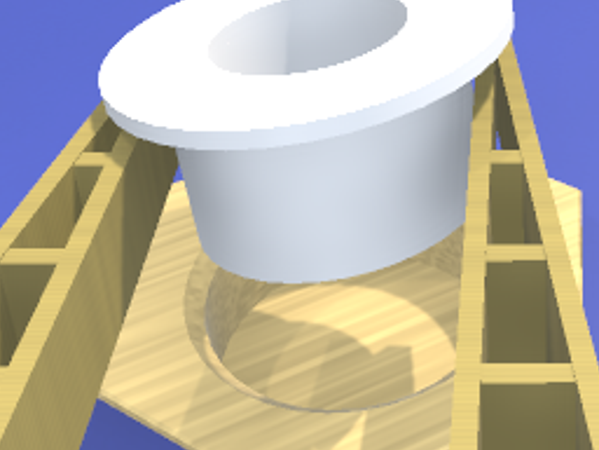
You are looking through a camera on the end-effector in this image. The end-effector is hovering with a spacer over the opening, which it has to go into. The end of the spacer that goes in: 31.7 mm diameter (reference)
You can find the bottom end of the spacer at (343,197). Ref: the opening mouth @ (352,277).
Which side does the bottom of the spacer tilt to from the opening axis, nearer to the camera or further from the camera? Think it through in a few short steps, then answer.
If it were straight, the spacer would be seen about 48° from end-on
It's seen about 61° from end-on
Its tail end leans 61 - 48 = 13° further from the camera, so its bottom points nearer to the camera
So: nearer

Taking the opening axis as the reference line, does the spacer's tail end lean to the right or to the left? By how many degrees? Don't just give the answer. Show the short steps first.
Bottom at (343,197)
20 mm back along its center line: (308,32)
If it were straight, that would be at (326,50)
The difference has a component of 15.1 px to the left
At about 9.85 px/mm, that's 15.1 / 9.85 = 1.5 mm
Its tail end leans asin(1.5 / 20) = 4° that way, so its bottom points to the right
So: left, 4°

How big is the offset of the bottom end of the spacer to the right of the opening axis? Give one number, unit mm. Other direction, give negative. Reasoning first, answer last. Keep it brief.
Bottom at (343,197), opening at (352,277)
Gap along the axis ≈ 12.2 mm
Pushed straight in, it lands at (353,277)
Its miss has a component of 1.1 px to the right
Scale that way ≈ 8.84 px/mm
Offset = 1.1 / 8.84 = 0.1 mm
So: 0.1
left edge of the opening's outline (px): (202,301)
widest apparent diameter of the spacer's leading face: 294 px
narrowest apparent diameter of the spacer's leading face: 142 px
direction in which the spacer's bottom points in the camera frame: [0.13, 0.92, 0.36]
